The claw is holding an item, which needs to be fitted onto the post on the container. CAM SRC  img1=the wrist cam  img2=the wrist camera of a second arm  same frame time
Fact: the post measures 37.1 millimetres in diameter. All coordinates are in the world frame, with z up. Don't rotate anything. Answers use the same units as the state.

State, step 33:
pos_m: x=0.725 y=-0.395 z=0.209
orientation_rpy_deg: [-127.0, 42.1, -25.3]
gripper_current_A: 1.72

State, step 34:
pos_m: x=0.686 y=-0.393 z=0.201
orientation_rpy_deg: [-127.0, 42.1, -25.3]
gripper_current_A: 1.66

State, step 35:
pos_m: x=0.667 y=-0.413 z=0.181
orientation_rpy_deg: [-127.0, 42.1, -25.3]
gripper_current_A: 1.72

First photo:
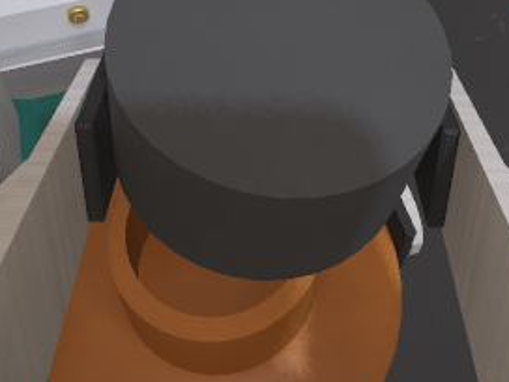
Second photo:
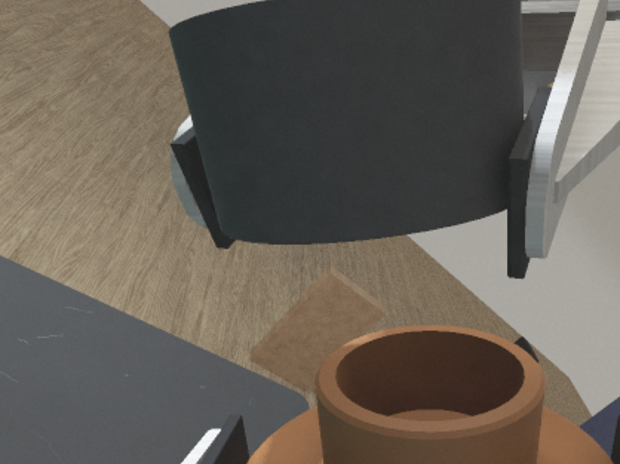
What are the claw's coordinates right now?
x=0.667 y=-0.413 z=0.181
